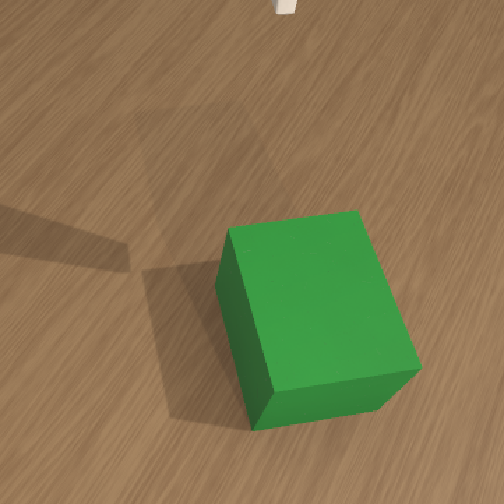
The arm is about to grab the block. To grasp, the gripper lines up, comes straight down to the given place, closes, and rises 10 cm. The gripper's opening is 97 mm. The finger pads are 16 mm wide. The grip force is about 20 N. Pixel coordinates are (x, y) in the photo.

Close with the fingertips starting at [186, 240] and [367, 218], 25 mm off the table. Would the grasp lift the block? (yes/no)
no
